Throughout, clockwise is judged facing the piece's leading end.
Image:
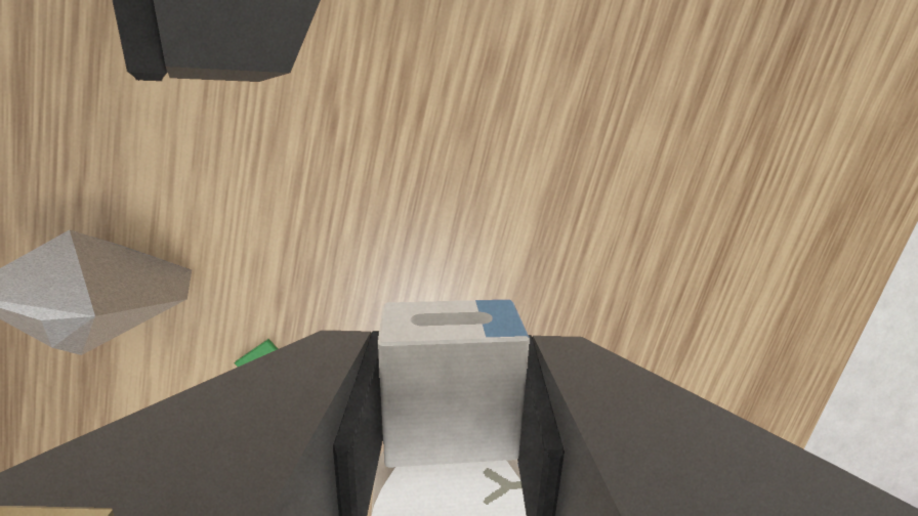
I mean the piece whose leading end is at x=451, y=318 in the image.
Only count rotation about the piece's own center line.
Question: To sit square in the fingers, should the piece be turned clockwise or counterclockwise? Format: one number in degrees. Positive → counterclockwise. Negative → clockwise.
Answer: -5
